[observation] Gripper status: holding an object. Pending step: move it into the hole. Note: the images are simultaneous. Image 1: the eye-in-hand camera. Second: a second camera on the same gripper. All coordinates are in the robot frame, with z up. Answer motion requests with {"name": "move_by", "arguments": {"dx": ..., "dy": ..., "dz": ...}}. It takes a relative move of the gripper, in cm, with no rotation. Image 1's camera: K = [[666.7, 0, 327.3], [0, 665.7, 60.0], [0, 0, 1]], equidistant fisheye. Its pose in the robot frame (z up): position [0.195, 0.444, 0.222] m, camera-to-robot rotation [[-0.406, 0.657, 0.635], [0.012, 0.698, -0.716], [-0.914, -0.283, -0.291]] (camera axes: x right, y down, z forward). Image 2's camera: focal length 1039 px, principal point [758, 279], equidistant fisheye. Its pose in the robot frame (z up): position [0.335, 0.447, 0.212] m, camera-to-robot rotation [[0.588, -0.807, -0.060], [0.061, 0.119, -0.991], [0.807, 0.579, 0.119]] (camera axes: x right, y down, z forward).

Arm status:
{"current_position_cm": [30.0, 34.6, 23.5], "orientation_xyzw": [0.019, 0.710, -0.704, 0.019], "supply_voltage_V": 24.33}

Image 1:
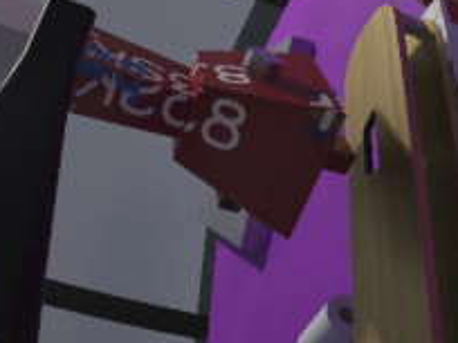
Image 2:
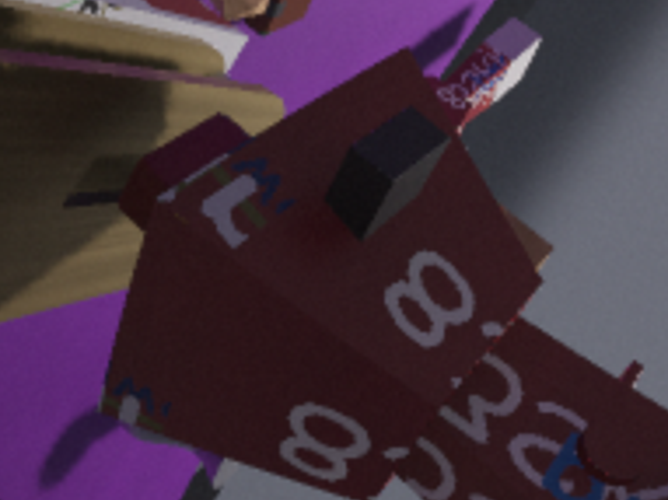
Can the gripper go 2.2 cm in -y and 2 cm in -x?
{"name": "move_by", "arguments": {"dx": -2.0, "dy": -2.2, "dz": 0.0}}

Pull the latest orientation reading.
[0.019, 0.710, -0.704, 0.019]
